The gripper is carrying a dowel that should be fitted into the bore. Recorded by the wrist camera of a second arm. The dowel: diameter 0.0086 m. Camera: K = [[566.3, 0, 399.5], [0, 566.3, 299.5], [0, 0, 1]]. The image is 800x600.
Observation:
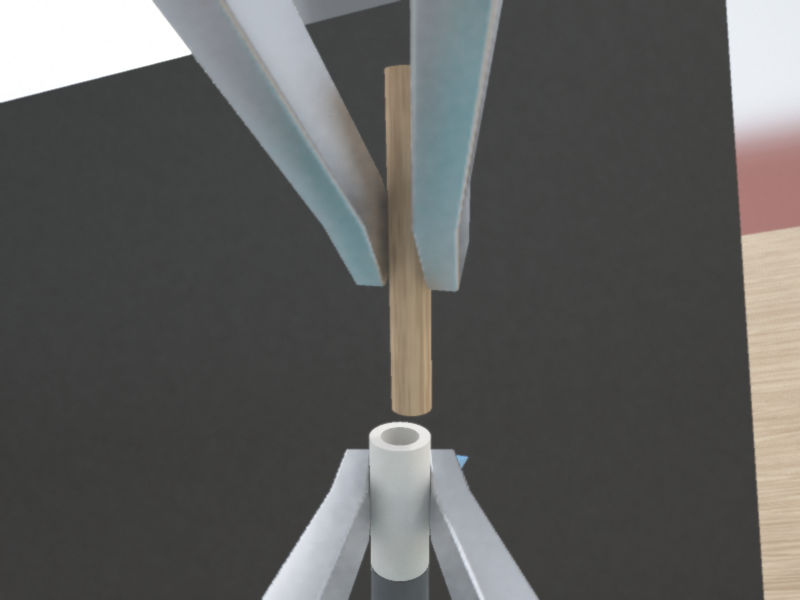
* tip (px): [411, 407]
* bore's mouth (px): [399, 435]
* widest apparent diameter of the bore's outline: 39 px
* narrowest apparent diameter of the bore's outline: 18 px
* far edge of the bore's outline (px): [400, 427]
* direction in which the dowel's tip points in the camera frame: [0.02, 0.97, 0.24]
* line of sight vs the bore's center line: 63 deg
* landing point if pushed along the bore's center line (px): [411, 443]
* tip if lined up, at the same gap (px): [399, 401]

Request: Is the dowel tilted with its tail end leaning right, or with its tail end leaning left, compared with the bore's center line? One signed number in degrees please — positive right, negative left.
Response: -1

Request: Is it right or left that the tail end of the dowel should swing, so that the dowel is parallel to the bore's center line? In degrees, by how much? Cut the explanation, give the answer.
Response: right, 1 deg

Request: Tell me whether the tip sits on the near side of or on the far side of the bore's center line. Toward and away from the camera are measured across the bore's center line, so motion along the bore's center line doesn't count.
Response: near side

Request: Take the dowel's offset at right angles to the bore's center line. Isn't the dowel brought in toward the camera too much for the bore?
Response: Yes
